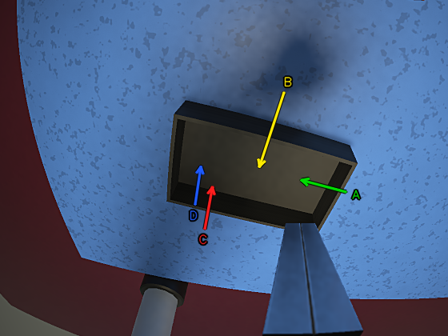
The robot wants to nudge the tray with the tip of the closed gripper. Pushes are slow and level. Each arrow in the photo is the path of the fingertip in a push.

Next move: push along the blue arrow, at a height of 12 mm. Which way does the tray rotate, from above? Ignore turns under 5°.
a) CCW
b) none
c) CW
c

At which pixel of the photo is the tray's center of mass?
(256, 169)
